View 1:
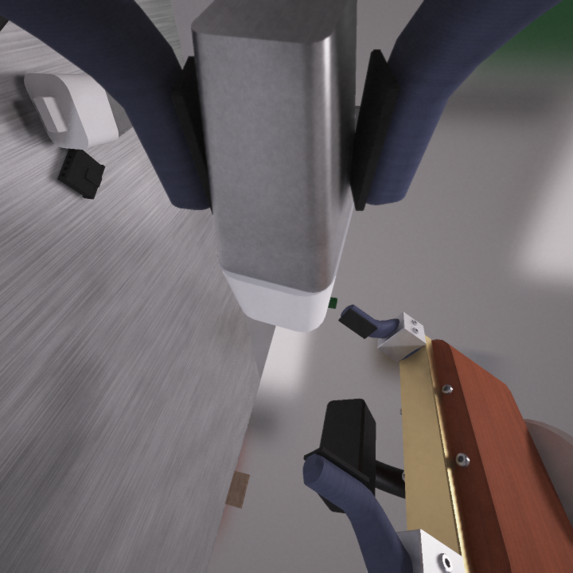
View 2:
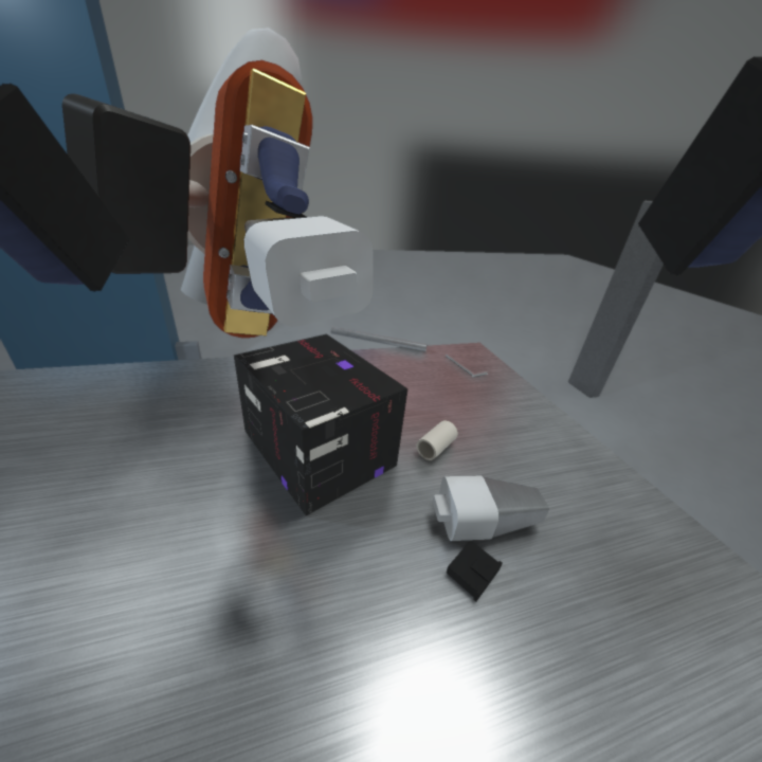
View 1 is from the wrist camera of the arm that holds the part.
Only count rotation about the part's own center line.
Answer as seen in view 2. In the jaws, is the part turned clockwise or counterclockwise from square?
Counterclockwise
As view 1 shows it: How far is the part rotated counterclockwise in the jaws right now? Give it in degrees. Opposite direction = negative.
-18.2
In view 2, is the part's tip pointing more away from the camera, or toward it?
Toward
